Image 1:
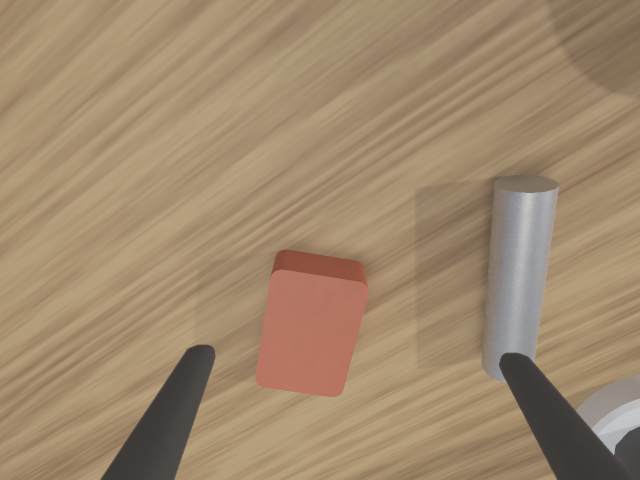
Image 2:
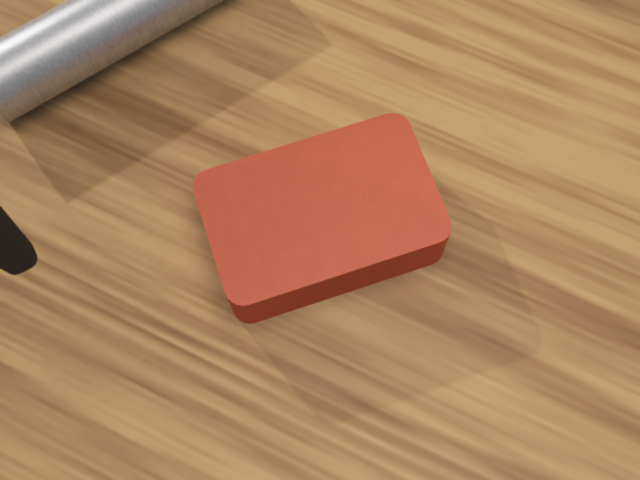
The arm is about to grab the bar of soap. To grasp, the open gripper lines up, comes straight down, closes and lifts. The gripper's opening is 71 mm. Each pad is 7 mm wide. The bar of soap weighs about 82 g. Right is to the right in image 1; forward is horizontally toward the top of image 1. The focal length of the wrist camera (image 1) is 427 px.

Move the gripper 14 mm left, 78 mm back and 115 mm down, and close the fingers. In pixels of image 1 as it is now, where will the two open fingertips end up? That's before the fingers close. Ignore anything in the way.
(252, 329) and (376, 332)

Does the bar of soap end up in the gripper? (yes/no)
yes
